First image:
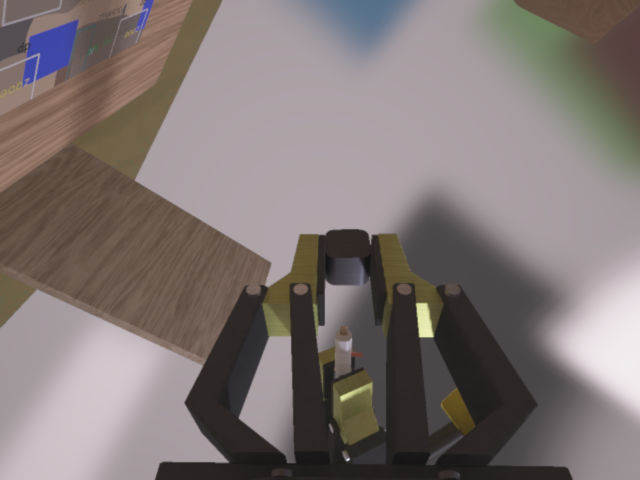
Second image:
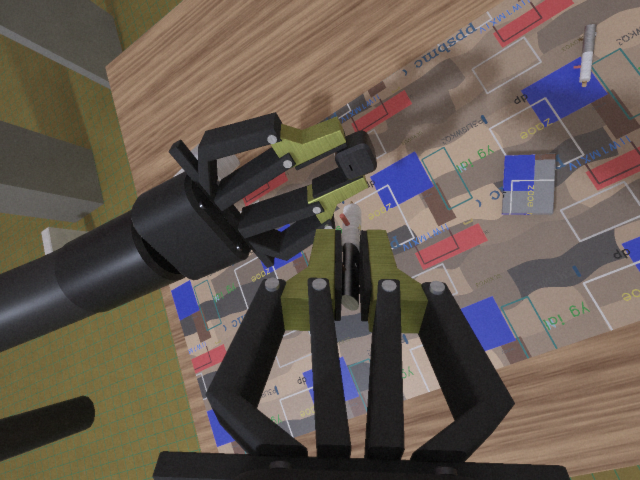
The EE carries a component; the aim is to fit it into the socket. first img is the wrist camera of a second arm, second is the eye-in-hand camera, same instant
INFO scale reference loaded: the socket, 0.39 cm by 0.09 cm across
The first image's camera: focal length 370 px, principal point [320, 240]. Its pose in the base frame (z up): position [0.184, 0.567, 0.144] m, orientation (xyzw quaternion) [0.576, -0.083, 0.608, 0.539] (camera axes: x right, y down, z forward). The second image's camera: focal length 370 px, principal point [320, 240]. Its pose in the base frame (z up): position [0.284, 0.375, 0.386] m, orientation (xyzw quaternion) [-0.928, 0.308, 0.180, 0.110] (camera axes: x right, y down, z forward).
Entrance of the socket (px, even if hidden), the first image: [345, 278]
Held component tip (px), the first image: [343, 326]
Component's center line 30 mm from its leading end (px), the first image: [342, 368]
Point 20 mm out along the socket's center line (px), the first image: [344, 311]
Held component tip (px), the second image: [352, 202]
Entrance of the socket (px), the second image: [350, 167]
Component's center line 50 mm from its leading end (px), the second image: [350, 288]
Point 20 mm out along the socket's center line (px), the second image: [352, 190]
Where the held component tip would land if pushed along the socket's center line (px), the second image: [350, 167]
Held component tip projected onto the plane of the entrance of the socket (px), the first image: [345, 278]

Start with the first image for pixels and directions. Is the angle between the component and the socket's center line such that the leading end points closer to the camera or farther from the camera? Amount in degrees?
Farther, 3°

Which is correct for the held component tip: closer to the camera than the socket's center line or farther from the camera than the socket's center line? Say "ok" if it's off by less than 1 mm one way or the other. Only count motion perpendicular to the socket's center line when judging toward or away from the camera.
ok

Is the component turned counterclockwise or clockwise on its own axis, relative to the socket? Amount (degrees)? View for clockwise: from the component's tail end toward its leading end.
Hard to tell from this view: somewhere between 4° clockwise and 31° counterclockwise. A closer look or another angle would help.

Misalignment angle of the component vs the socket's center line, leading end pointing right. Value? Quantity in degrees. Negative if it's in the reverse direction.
0

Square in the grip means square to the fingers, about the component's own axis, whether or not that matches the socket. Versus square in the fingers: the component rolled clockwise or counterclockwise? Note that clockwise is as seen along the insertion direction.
Counterclockwise
